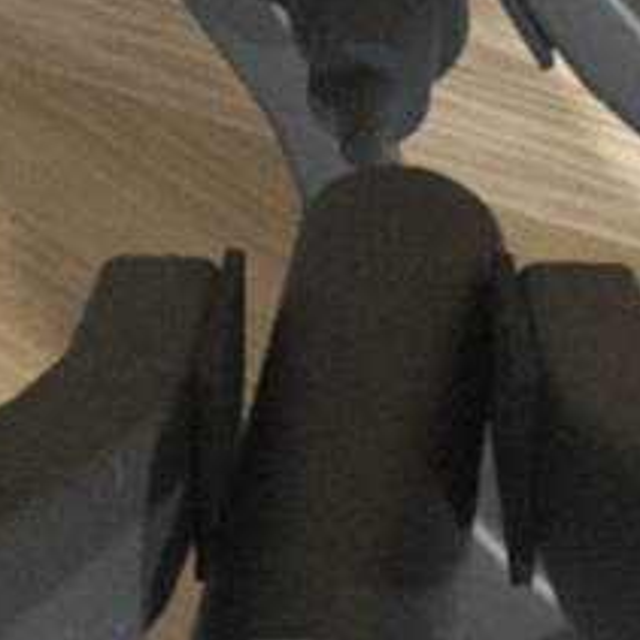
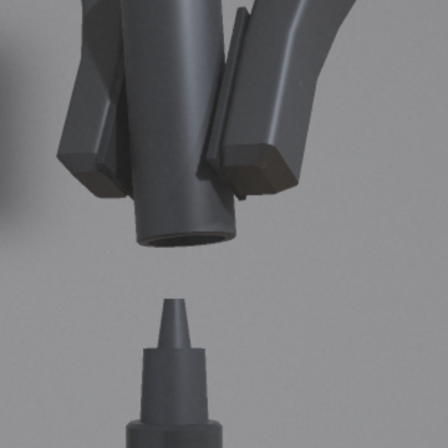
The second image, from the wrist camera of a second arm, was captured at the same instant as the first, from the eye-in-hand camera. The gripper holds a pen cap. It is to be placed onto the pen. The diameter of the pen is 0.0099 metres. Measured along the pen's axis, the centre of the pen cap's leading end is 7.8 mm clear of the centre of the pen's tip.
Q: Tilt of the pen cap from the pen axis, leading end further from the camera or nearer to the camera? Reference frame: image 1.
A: Nearer

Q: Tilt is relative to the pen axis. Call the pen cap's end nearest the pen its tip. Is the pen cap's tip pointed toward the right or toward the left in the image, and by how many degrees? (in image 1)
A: Toward the right, 3.5°

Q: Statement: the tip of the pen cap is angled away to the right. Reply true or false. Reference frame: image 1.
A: true

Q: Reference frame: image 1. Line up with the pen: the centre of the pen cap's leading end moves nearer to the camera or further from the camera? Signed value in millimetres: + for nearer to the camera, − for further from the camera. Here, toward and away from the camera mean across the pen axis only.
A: 2.2

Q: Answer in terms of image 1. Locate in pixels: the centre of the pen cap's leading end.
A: (401, 247)

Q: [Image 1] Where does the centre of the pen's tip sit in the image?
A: (361, 150)

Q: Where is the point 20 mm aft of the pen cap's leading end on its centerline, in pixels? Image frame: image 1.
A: (362, 454)

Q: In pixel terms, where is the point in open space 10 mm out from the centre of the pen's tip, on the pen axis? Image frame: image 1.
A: (350, 234)

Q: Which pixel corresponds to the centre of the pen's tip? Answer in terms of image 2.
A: (174, 298)

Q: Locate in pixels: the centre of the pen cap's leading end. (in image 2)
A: (186, 241)

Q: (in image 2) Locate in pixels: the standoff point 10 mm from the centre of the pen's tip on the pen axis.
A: (174, 228)

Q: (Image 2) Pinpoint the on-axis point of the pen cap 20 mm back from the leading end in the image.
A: (177, 96)

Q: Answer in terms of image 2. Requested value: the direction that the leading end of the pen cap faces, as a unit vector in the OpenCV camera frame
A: [0.07, 1.00, 0.03]

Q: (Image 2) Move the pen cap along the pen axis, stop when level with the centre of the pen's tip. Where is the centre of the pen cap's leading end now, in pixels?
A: (186, 297)

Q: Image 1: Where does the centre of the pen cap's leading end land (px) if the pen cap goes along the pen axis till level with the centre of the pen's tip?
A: (407, 181)
